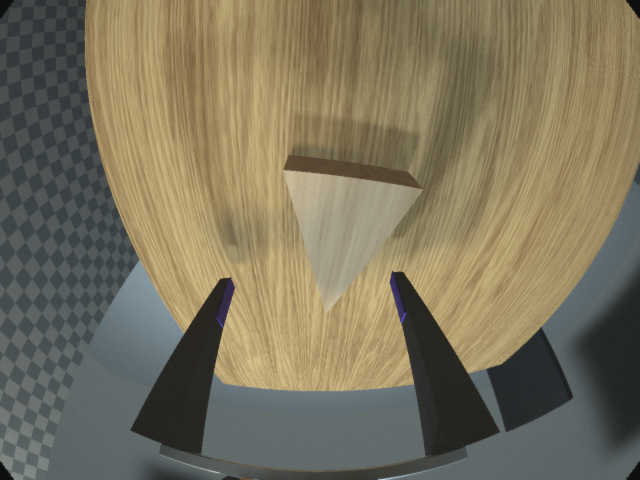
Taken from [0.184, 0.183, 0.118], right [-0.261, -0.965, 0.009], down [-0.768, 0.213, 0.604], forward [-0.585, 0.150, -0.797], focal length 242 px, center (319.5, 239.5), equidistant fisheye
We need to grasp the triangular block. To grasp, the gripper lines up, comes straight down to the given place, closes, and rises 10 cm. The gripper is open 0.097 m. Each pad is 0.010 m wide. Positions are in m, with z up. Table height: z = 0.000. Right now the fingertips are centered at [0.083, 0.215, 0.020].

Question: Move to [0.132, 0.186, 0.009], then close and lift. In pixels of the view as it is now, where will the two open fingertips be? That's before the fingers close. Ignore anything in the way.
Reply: [245, 195] and [430, 188]

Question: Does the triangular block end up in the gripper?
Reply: Yes
